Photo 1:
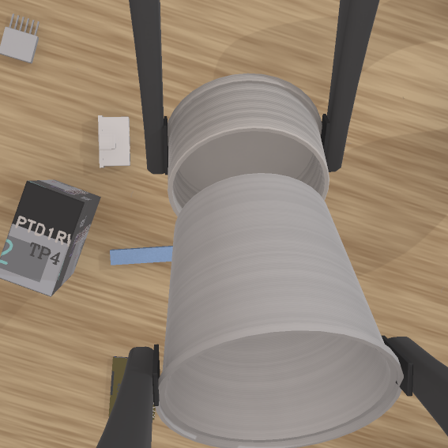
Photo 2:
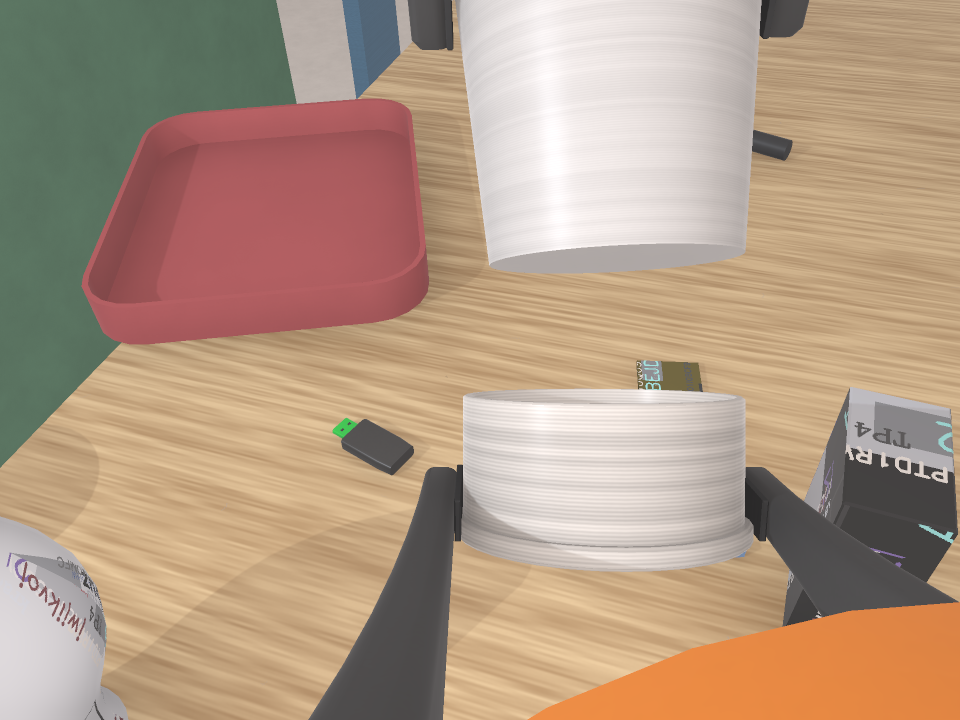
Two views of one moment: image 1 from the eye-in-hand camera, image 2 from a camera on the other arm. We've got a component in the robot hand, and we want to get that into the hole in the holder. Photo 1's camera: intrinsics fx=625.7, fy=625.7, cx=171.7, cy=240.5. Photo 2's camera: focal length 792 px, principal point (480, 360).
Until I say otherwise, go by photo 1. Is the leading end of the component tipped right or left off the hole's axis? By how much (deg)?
2° left
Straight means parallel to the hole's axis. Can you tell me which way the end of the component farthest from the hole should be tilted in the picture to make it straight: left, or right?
Left
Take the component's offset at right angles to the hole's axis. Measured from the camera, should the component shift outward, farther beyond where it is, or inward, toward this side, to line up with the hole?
Outward
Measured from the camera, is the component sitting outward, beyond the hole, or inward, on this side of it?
Inward
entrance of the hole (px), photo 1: (247, 191)
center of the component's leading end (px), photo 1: (251, 230)
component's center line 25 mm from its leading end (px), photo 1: (261, 298)
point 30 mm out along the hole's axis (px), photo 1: (255, 259)
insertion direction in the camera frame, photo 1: [0.01, -0.75, 0.66]
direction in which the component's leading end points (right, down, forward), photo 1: [-0.03, -0.74, 0.67]
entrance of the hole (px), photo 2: (600, 395)
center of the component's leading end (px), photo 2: (614, 260)
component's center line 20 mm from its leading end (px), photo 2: (610, 153)
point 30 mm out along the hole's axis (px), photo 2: (600, 242)
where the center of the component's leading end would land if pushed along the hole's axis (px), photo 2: (613, 397)
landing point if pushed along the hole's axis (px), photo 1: (245, 173)
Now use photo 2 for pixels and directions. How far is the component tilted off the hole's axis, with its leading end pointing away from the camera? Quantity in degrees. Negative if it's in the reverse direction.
0
